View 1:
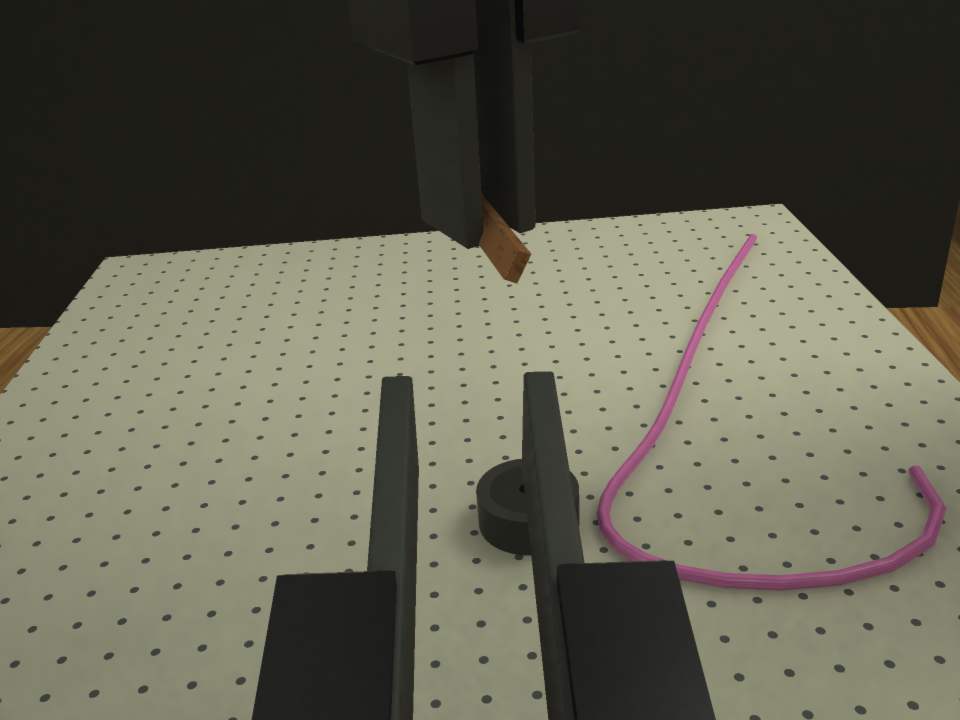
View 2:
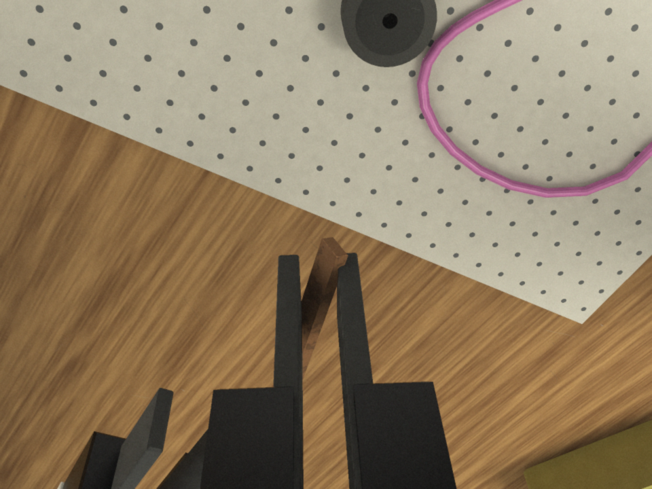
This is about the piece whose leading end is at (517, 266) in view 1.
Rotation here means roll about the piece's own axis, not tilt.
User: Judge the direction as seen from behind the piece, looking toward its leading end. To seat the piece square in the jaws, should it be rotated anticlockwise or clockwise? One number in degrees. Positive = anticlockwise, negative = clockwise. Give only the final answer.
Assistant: -28
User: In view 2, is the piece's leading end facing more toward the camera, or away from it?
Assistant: Away
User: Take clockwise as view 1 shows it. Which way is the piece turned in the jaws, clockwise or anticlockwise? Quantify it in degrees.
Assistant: Clockwise, 28 deg
